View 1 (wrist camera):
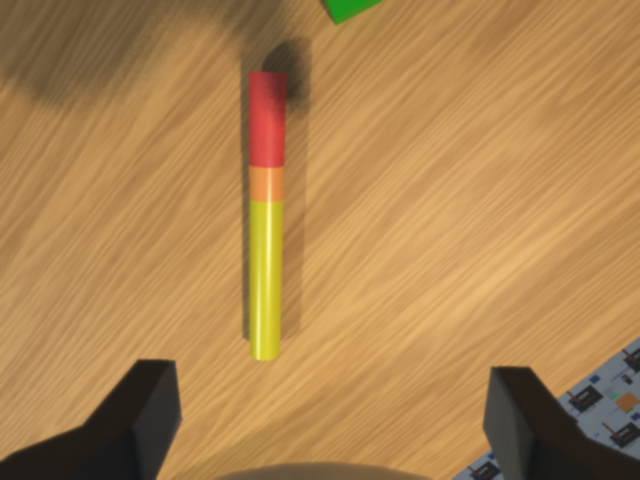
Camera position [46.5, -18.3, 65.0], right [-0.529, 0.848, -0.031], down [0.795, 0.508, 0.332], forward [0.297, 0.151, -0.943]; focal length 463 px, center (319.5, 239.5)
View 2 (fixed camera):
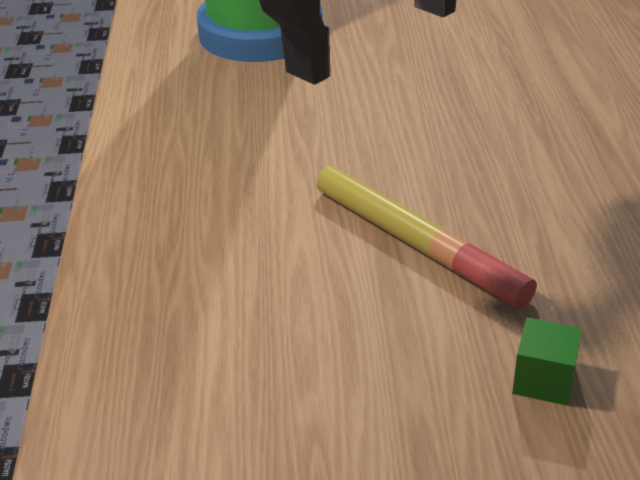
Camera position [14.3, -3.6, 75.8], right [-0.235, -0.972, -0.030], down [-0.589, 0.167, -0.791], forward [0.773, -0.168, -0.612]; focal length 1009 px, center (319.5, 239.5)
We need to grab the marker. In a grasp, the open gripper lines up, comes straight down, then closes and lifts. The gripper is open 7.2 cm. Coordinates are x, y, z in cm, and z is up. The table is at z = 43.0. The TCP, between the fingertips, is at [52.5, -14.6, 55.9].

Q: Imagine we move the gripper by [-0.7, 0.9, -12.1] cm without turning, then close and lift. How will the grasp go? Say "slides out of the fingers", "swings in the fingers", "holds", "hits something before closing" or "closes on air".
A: hits something before closing

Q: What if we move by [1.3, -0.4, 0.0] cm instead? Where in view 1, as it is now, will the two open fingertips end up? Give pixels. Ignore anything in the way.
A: [142, 420] and [438, 428]

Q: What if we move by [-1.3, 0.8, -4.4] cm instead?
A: [263, 287] and [490, 290]

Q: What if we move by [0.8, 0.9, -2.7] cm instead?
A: [223, 364] and [465, 369]

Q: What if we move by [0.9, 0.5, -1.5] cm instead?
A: [198, 389] and [463, 394]
